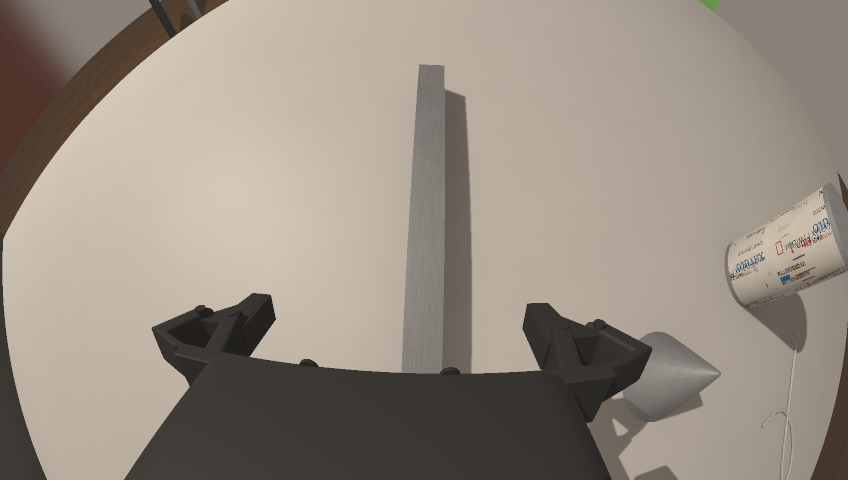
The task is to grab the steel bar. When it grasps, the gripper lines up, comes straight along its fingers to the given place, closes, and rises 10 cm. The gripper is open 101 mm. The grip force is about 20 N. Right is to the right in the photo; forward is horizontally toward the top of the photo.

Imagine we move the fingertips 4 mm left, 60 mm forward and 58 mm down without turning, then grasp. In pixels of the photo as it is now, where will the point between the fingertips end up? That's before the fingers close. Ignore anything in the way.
(398, 229)

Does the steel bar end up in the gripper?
Yes.
